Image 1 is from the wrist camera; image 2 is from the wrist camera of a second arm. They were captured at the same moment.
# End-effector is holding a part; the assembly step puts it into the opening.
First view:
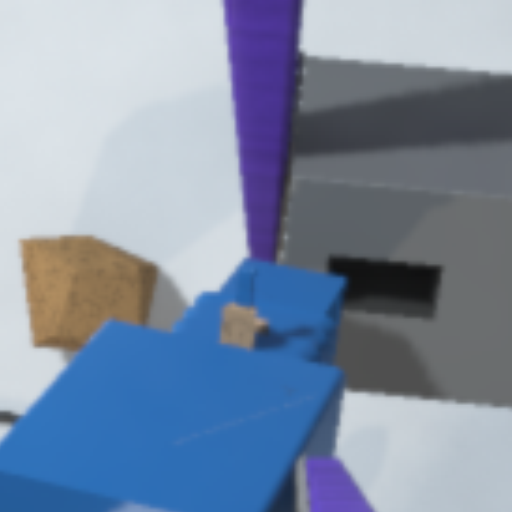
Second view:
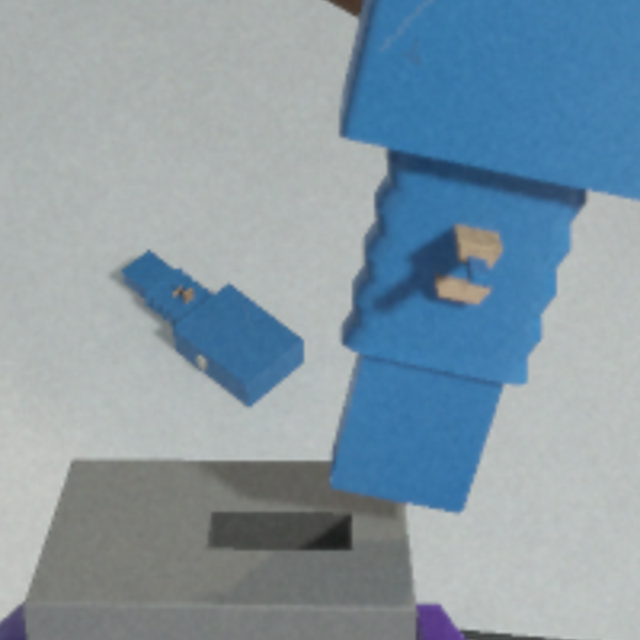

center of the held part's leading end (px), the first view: (293, 289)
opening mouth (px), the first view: (381, 287)
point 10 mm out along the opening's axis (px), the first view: (382, 316)
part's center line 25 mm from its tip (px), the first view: (243, 362)
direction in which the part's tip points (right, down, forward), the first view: [0.32, -0.40, 0.86]
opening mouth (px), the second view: (280, 530)
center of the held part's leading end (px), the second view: (394, 486)
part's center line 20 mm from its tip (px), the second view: (445, 311)
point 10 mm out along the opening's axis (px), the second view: (280, 448)
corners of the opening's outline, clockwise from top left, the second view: (211, 511), (351, 513), (352, 551), (206, 549)
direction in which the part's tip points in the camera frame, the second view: [-0.18, 0.84, 0.51]
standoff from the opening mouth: 6 mm
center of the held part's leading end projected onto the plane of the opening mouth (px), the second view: (392, 536)
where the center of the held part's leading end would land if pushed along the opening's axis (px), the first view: (294, 272)

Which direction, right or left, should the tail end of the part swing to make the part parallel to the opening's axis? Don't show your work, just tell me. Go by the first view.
right

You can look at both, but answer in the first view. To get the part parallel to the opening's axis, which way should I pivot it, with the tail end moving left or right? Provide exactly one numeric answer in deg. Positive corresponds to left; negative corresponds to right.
-12

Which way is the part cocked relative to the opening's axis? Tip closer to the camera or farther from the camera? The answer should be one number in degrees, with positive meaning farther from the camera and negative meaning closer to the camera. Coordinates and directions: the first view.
1
